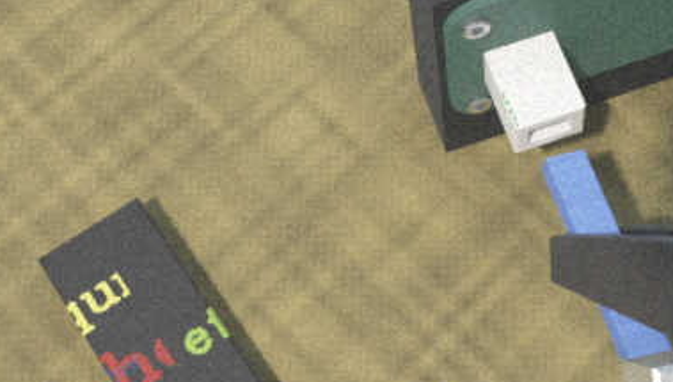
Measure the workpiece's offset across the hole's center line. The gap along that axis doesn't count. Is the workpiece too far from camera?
No

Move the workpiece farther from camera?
Yes

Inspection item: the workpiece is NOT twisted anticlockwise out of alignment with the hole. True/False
True

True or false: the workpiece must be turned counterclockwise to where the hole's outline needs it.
True

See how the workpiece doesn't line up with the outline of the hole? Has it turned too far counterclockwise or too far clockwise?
clockwise

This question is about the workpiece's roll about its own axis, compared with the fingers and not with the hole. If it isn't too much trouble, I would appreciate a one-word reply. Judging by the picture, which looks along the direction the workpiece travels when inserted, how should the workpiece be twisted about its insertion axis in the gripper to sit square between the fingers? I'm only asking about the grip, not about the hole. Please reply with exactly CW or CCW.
CW

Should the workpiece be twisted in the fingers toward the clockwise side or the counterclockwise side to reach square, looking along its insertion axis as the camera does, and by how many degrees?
the clockwise side, 16 degrees

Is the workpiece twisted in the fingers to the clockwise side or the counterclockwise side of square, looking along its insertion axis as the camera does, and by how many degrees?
the counterclockwise side, 16 degrees
